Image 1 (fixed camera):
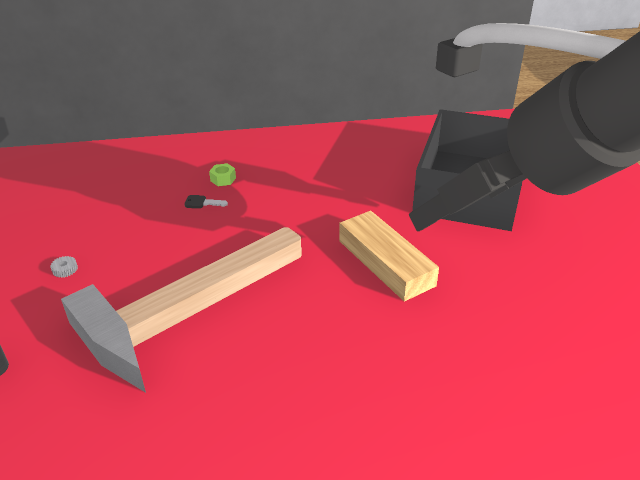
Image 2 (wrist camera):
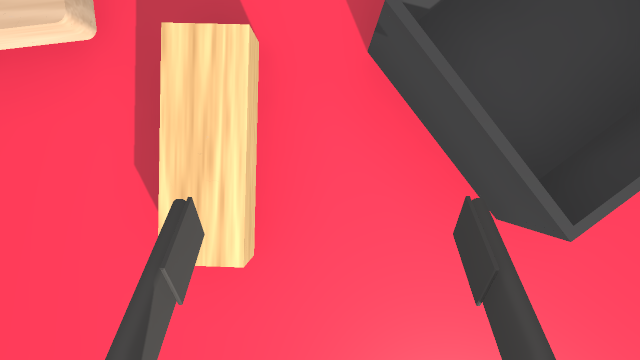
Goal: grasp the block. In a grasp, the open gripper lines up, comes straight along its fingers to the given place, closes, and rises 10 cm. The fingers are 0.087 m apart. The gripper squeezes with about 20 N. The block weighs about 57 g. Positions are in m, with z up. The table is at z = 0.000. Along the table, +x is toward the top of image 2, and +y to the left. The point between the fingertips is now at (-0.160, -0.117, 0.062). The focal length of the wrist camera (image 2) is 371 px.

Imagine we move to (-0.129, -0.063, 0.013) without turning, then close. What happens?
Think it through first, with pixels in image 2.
Open fingertips: (119, 136) and (305, 135)
Their height above the table: 0.013 m
Way in: clear.
The fingers overlap it by 0.021 m from their tips.
Width at the pads: 0.038 m
Once gripped, the pads press on it head-on.
Weight: about 57 g
Center of mass: (211, 147)
The pads can hold that.
Answer: It's held firmly, and lifts cleanly.
